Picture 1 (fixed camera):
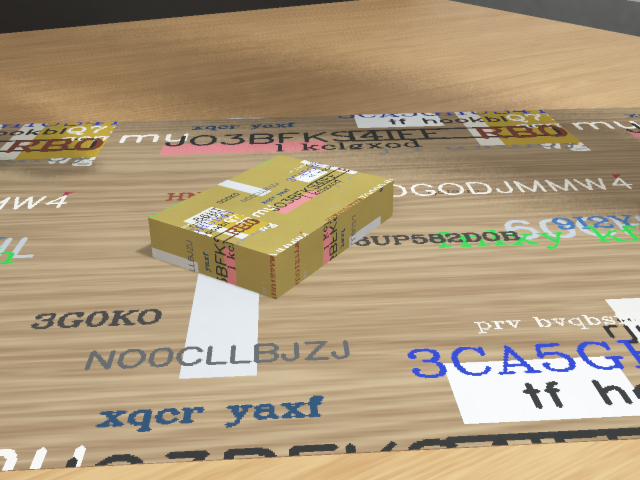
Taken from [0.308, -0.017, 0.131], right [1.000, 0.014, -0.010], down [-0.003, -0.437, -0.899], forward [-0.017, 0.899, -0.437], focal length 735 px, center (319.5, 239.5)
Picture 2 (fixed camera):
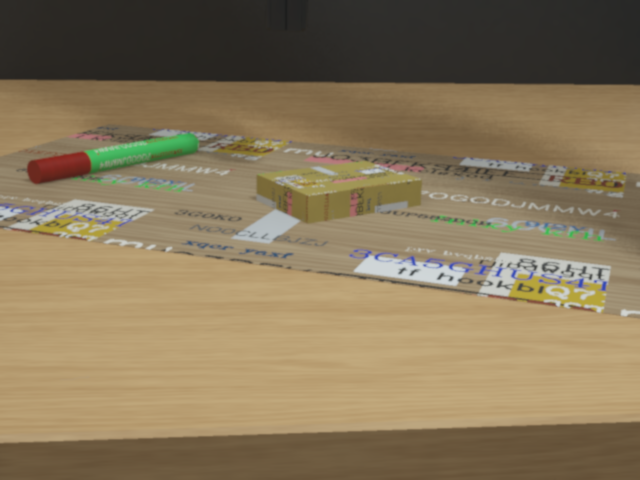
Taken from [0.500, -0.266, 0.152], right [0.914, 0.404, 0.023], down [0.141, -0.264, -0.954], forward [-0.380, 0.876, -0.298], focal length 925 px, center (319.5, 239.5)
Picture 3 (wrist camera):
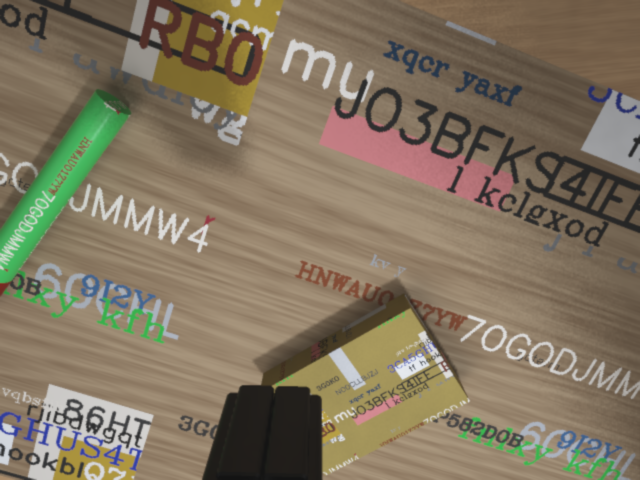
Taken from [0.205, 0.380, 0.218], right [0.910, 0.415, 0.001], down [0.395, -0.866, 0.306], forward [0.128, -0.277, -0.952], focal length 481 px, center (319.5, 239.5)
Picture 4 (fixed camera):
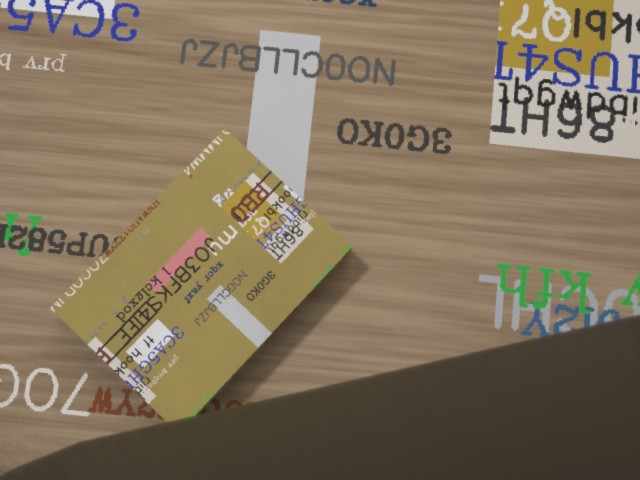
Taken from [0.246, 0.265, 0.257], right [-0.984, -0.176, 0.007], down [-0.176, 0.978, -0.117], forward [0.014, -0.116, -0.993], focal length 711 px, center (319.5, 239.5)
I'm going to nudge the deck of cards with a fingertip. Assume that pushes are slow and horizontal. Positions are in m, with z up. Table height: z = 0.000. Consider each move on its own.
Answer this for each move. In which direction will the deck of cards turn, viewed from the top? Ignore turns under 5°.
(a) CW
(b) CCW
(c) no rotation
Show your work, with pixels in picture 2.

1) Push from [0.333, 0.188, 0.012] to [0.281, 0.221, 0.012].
Center of mass: [338, 189]
Path: [369, 221] to [308, 195]
Looking along the push, its line passes 0.032 m left of the center of mass.
Pushing on the left turns it clockwise.
Answer: a

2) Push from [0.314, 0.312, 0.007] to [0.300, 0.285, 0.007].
Center of mass: [338, 189]
Path: [408, 178] to [375, 184]
Looking along the push, its line passes 0.001 m right of the center of mass.
That leaves almost no lever to turn it.
Answer: c
